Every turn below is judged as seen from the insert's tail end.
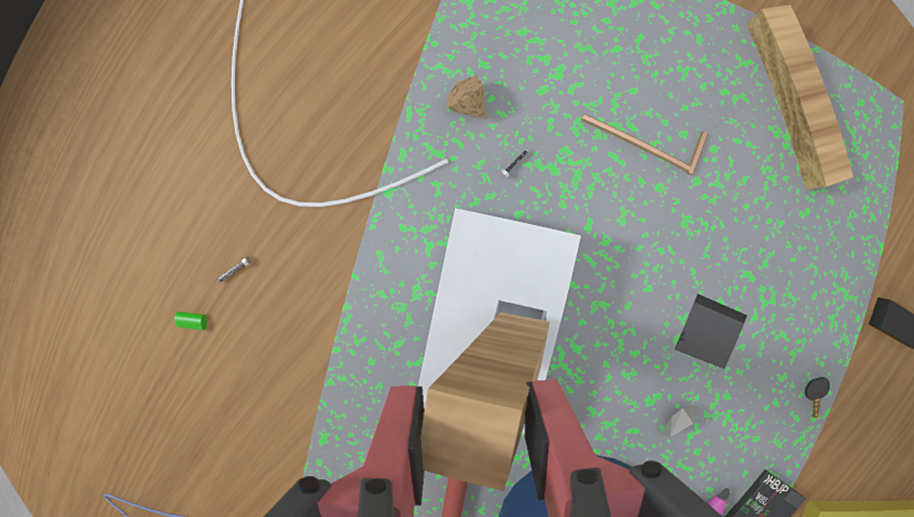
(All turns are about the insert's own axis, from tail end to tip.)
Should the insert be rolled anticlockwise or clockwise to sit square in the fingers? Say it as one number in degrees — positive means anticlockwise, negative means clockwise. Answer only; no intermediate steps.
11

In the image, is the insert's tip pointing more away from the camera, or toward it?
away

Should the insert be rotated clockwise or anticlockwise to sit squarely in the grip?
anticlockwise
